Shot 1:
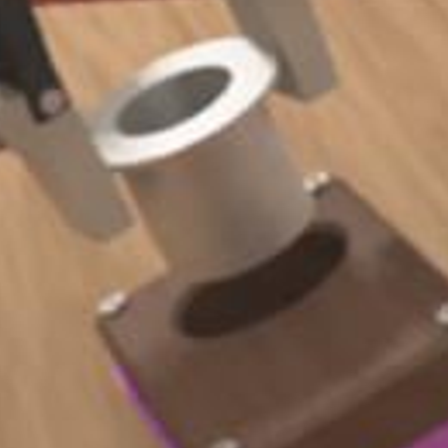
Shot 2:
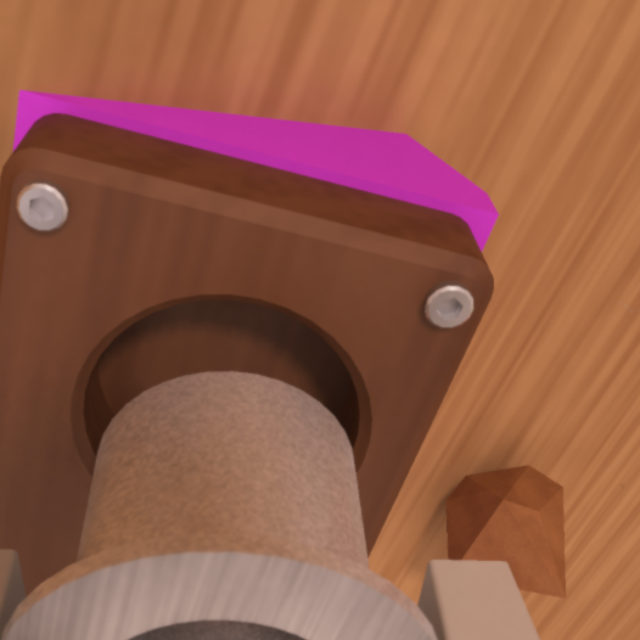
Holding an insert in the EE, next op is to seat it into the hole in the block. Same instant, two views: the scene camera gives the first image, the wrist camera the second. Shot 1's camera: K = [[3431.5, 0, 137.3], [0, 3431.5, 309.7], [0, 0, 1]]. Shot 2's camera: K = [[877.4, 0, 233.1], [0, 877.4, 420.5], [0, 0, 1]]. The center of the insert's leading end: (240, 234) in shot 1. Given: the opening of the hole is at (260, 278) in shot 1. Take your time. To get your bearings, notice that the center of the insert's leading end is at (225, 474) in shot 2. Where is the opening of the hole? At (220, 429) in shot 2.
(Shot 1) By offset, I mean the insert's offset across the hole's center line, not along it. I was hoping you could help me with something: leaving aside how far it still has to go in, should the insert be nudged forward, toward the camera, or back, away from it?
forward
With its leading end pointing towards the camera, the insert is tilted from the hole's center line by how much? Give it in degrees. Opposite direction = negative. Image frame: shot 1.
-4
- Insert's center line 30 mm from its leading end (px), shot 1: (177, 107)
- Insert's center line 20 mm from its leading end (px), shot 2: (222, 605)
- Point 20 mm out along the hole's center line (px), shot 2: (213, 533)
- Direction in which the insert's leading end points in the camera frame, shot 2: [0.01, -0.64, 0.77]
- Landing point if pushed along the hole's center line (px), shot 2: (228, 426)
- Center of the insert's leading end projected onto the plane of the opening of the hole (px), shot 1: (263, 275)
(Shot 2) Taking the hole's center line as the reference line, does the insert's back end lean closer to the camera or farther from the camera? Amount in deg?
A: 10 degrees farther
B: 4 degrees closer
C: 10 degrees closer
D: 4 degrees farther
D
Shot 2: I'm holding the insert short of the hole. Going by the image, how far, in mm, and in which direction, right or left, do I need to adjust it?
1 mm, left
